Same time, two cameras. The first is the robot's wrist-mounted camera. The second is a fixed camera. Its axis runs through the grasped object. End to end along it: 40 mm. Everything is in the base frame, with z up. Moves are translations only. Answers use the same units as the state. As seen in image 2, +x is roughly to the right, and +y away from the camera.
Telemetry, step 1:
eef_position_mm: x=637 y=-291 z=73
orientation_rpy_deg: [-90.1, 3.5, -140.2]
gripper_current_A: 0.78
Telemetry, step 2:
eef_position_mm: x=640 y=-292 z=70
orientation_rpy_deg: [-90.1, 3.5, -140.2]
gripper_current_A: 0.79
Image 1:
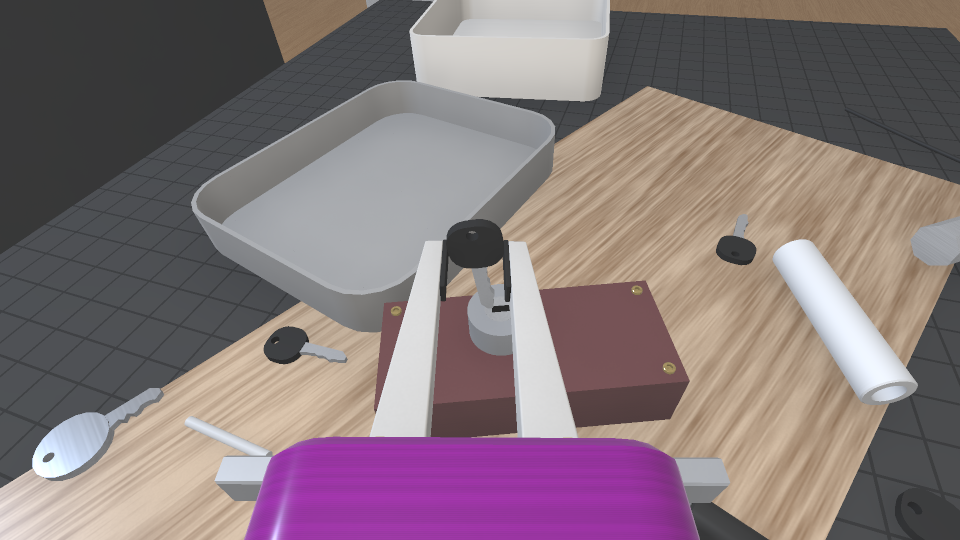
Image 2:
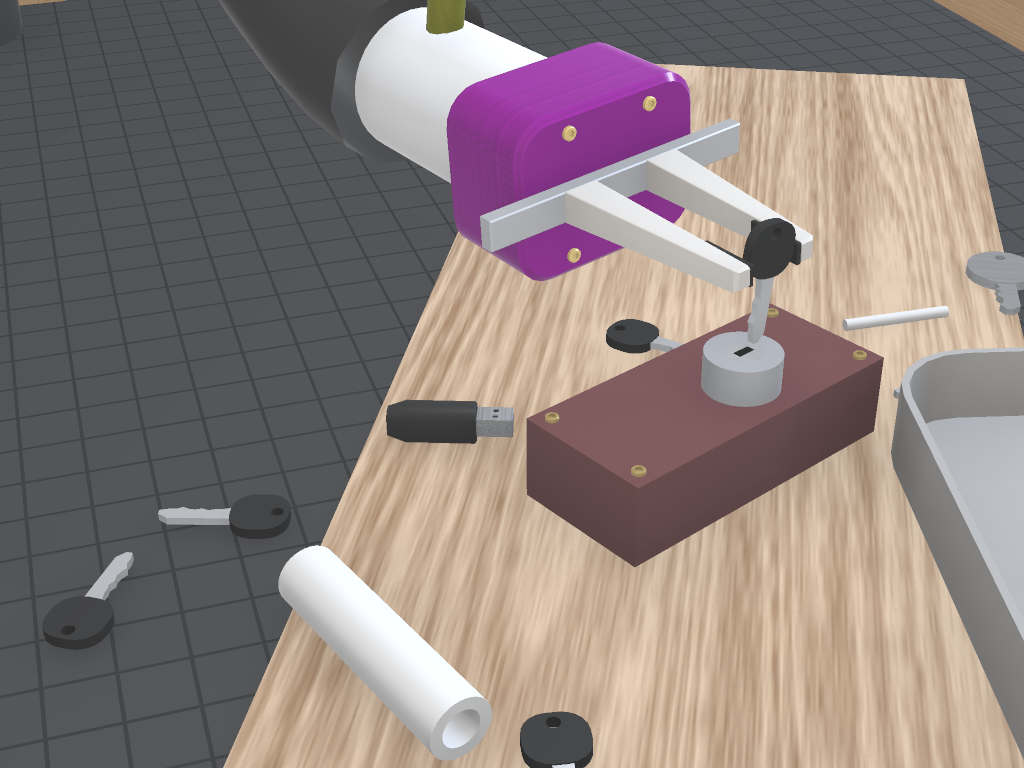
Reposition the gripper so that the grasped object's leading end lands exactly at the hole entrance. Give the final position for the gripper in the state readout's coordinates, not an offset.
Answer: x=637 y=-295 z=68
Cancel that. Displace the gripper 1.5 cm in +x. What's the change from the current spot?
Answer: x=15 y=0 z=0
